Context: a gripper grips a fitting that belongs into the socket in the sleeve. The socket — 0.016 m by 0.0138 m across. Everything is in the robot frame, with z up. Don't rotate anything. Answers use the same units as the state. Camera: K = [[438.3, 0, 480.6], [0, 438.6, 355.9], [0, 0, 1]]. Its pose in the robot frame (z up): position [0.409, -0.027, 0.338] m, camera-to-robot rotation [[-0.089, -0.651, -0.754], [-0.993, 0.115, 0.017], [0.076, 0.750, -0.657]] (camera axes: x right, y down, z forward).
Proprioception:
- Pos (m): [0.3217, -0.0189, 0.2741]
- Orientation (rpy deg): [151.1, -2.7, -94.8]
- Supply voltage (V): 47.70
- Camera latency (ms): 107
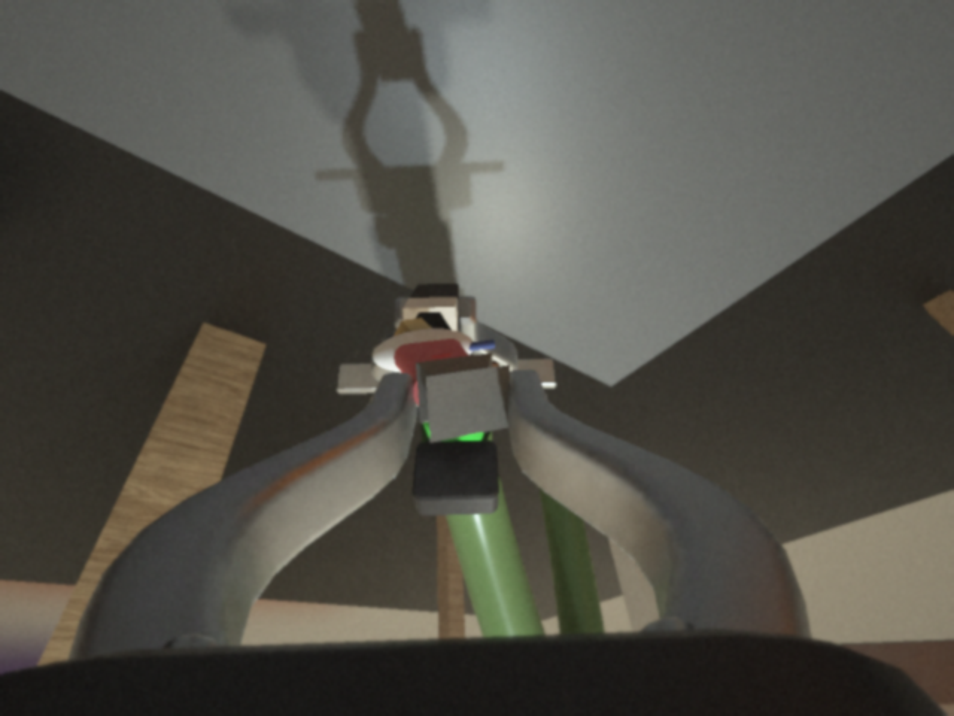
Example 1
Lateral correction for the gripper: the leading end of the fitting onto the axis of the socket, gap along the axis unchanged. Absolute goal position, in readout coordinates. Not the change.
[0.3213, -0.0250, 0.2743]
